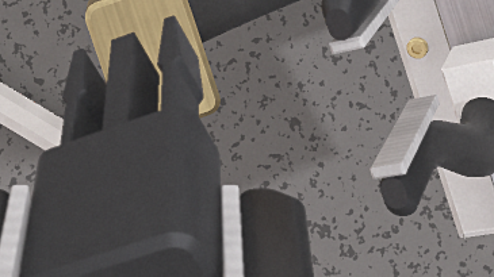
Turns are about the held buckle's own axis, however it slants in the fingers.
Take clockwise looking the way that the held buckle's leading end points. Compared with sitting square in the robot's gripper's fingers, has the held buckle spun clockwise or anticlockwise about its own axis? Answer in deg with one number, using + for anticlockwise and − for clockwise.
24
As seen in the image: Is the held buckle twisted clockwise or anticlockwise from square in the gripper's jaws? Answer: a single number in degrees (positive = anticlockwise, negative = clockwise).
24
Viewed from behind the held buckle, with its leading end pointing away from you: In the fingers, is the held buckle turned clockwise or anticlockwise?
anticlockwise
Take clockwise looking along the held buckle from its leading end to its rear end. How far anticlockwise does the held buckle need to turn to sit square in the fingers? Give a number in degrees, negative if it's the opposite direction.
24
